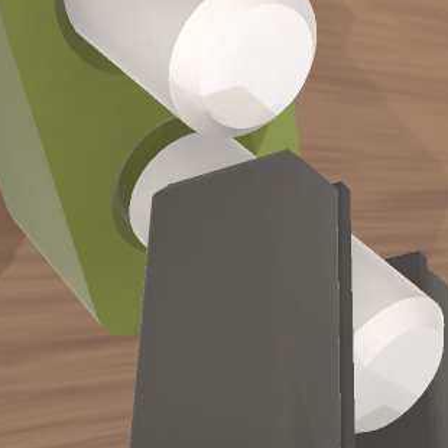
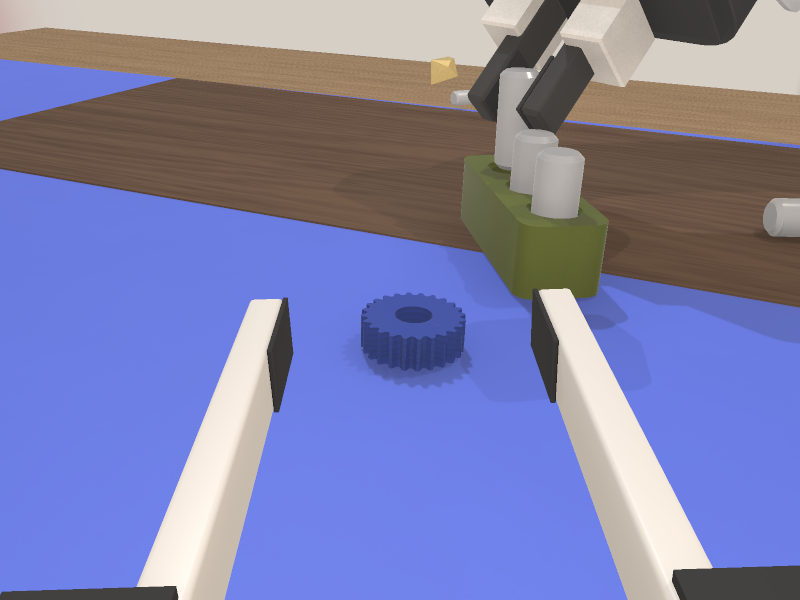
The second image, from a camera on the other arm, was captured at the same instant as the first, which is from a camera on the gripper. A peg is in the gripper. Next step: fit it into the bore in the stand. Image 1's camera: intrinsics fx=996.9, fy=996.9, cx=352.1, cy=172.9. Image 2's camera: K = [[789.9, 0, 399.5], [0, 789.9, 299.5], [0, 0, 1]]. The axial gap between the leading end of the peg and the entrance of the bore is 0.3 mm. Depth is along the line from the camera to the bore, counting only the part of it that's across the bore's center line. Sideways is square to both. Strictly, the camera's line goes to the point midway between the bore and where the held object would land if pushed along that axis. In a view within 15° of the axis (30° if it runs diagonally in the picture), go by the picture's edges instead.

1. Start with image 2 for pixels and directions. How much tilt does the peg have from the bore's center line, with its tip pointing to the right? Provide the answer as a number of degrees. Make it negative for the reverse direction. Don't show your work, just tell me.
1
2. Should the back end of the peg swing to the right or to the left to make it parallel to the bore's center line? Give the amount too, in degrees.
1° right
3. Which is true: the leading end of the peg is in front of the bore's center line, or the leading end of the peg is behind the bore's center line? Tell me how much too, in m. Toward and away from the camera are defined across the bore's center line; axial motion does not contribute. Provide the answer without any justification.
0.0002 m in front
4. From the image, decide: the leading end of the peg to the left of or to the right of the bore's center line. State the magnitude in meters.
0.0009 m right
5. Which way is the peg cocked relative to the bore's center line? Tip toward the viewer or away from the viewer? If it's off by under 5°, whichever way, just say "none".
none
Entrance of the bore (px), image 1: [186, 182]
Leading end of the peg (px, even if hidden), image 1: [181, 184]
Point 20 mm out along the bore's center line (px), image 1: [282, 270]
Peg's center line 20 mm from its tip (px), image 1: [279, 273]
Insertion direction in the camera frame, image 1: [-0.63, -0.47, 0.62]
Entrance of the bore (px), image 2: [511, 167]
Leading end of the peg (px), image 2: [513, 167]
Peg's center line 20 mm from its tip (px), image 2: [517, 118]
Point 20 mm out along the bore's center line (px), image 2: [516, 119]
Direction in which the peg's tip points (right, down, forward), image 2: [-0.02, 0.91, 0.41]
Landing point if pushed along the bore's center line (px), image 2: [513, 167]
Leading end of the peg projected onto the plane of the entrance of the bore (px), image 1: [180, 182]
